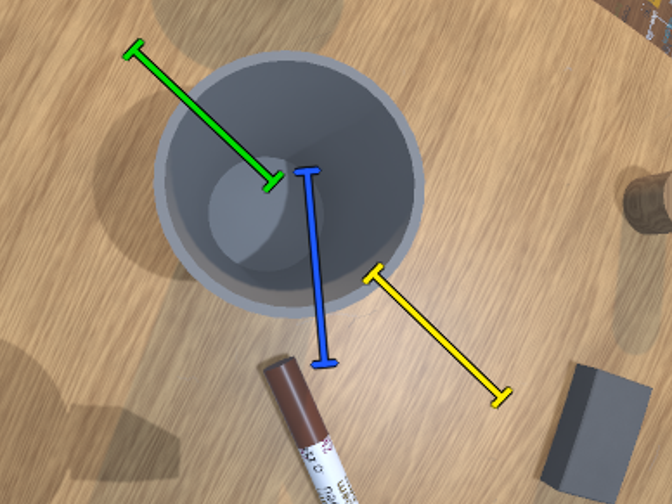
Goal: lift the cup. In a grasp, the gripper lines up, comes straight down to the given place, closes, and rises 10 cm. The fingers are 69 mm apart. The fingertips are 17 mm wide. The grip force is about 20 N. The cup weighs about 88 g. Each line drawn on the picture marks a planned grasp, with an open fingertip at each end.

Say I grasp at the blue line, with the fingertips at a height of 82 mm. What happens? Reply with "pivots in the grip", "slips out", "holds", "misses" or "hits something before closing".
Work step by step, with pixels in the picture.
Open fingertips: (307, 171) and (324, 363)
Way in: clear.
The fingers overlap it by 28 mm from their tips.
Width at the pads: 7 mm
Once gripped, the pads press on it head-on.
Weight: about 88 g
Center of mass: (275, 201), 40 mm horizontally from the middle of where it's gripped
The pads can hold that.
Answer: holds
